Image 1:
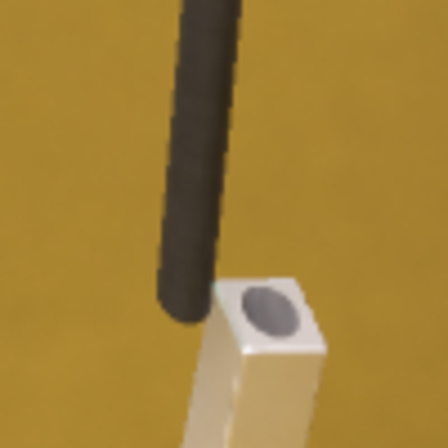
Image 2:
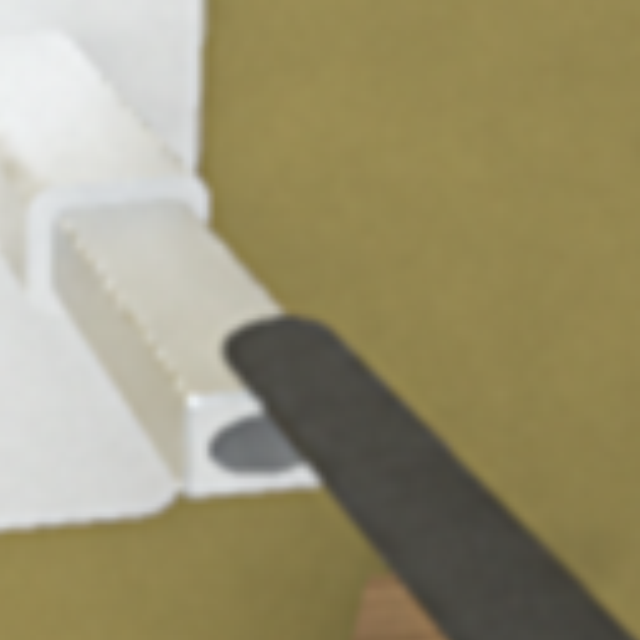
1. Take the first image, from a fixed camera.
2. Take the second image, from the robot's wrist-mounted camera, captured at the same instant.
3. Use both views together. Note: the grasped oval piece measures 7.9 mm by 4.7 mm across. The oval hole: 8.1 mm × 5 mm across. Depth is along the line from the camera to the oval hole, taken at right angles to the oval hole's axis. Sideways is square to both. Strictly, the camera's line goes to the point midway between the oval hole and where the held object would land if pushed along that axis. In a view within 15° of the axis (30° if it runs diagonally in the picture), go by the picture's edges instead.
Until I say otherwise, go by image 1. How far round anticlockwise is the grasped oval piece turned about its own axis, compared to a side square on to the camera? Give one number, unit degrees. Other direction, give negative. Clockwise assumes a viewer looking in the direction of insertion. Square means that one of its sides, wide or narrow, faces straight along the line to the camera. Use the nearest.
14
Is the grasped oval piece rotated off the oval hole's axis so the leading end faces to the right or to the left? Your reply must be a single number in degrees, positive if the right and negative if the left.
4
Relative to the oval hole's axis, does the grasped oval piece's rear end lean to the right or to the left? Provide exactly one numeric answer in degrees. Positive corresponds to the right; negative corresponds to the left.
-4
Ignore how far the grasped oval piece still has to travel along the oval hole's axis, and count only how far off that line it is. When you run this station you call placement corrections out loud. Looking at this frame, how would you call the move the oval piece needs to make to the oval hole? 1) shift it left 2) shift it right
2
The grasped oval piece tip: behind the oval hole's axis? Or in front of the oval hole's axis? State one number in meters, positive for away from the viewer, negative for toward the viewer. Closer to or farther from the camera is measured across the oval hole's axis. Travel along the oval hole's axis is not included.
-0.0032
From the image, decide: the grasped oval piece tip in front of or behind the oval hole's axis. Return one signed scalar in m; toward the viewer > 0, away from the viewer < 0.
0.0032
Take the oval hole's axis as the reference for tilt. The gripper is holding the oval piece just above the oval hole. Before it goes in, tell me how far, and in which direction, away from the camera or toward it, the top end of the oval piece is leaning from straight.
5 degrees, toward the camera
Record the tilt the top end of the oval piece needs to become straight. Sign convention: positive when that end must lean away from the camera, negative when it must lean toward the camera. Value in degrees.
5°
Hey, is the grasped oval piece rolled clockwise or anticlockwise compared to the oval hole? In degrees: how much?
3° clockwise
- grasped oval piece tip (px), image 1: x=183, y=300
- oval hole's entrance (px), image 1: x=270, y=311
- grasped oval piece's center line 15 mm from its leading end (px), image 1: x=196, y=159
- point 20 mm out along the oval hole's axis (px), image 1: x=309, y=115
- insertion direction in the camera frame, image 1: [-0.08, 0.74, 0.67]
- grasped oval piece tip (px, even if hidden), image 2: x=279, y=346
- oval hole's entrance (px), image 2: x=267, y=443
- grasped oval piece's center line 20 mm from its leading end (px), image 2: x=393, y=475
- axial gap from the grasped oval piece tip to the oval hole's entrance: 0.0017 m
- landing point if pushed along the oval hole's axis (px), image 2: x=269, y=334
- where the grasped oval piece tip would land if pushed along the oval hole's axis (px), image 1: x=180, y=316
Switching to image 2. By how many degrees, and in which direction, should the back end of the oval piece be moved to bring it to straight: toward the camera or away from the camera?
6°, away from the camera
